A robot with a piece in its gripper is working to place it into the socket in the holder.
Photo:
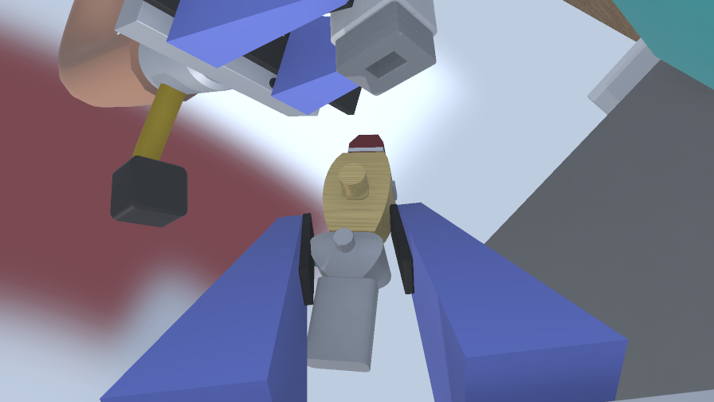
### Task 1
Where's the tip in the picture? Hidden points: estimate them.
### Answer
x=369, y=138

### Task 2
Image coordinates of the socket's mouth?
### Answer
x=386, y=66

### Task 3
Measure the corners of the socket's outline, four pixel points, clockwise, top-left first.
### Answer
x=364, y=69, x=393, y=52, x=407, y=62, x=378, y=79

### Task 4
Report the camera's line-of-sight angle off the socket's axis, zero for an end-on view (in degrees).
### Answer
52

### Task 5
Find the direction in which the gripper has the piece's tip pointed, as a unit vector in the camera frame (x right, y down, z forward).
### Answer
[0.12, -0.82, 0.56]

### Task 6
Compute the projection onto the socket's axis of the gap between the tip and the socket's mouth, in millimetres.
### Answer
16.9

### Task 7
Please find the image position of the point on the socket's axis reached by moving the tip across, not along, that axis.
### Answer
x=389, y=111

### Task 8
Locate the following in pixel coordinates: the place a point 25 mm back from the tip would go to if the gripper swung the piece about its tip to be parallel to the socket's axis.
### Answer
x=373, y=209

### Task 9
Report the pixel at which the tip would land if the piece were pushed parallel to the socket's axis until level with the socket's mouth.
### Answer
x=366, y=95

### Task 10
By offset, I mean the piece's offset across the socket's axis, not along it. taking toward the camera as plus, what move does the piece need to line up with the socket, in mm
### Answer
+14.6 mm

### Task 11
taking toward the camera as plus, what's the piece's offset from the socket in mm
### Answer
-14.6 mm

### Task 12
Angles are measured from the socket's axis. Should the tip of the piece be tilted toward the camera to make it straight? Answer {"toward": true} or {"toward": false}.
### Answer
{"toward": true}

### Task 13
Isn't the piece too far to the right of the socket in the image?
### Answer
No

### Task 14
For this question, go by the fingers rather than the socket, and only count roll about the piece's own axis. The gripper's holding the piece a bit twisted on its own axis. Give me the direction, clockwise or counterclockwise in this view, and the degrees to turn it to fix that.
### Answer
Clockwise, 7°

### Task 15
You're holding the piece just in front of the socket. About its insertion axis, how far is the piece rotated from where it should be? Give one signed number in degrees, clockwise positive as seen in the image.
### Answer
+32°

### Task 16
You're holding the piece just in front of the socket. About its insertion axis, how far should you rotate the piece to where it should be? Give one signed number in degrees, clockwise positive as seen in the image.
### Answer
-32°

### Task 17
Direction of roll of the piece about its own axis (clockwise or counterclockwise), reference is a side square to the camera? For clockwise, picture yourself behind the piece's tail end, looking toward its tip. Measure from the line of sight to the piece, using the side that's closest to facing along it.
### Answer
Counterclockwise

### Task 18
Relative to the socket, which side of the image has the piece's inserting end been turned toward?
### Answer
Right

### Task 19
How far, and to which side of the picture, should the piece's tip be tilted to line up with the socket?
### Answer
8° to the left
